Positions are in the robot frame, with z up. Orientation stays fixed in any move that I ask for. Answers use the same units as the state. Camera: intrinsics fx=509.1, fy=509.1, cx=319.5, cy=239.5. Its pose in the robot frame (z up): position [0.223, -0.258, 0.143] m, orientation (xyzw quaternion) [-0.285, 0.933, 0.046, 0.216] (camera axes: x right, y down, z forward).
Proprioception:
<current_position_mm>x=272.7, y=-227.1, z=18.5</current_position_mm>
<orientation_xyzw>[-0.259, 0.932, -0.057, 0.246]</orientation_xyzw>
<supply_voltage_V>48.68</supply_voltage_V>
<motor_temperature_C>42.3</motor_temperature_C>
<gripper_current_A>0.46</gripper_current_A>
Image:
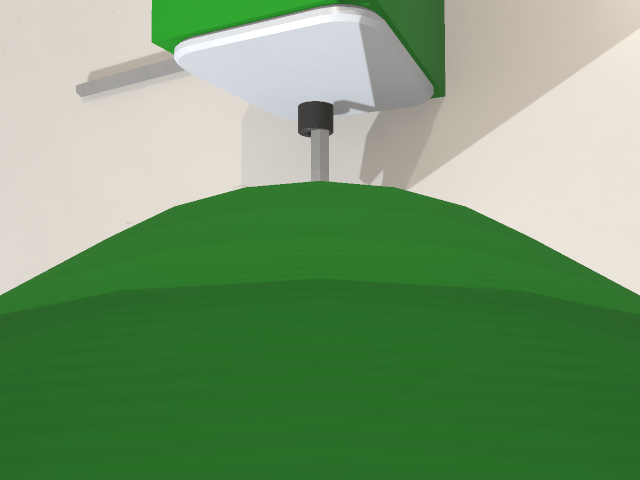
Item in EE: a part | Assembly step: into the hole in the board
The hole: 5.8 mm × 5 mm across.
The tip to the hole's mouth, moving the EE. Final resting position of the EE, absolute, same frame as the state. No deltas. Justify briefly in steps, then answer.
Now at x=272.7, y=-227.1, z=18.5
Move by x=4.2, y=1.5, z=-6.5
x: 272.7 + 4.2 = 276.9
y: -227.1 + 1.5 = -225.6
z: 18.5 - 6.5 = 12.0
Answer: x=276.9, y=-225.6, z=12.0

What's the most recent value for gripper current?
0.46 A
